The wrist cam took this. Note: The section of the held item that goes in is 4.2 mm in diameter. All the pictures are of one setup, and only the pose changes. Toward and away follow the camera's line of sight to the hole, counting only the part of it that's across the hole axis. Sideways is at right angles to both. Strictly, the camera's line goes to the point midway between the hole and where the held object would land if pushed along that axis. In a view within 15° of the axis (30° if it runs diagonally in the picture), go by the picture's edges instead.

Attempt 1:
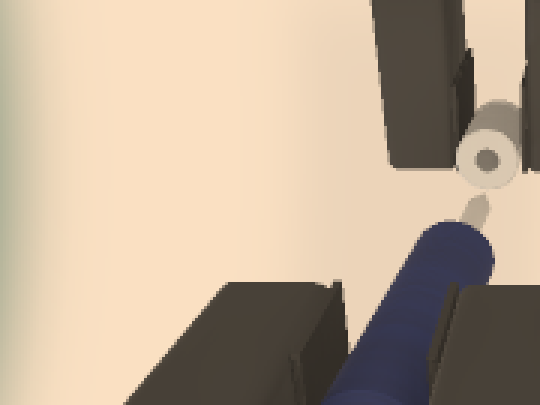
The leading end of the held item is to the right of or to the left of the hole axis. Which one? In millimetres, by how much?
right, 2 mm
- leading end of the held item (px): [484, 194]

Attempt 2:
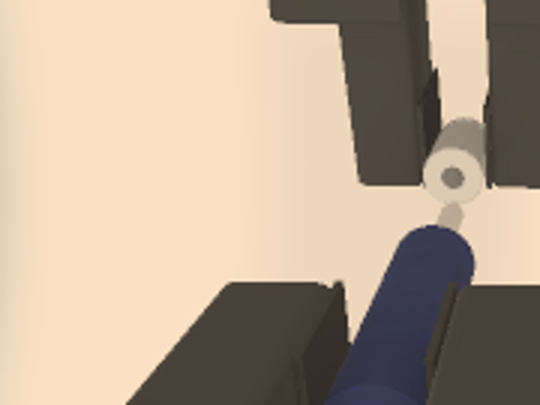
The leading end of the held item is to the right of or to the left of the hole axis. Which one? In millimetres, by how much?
right, 2 mm
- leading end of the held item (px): [455, 202]

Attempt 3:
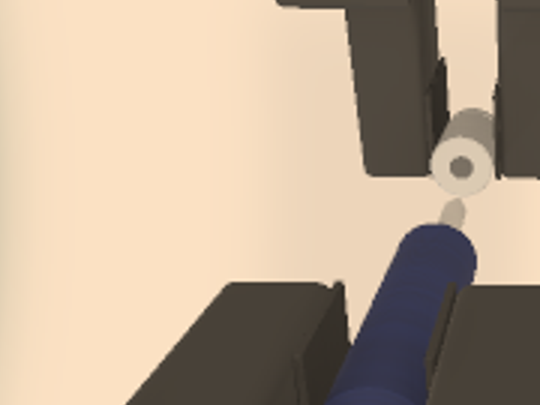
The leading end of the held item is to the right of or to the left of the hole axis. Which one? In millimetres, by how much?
right, 2 mm
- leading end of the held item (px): [459, 198]

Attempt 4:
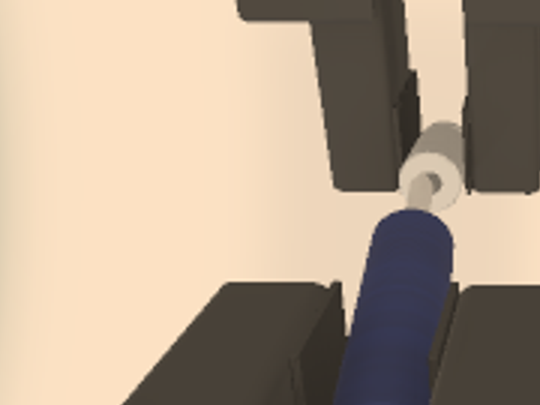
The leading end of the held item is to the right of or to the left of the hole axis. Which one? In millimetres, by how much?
left, 2 mm
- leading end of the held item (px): [423, 173]
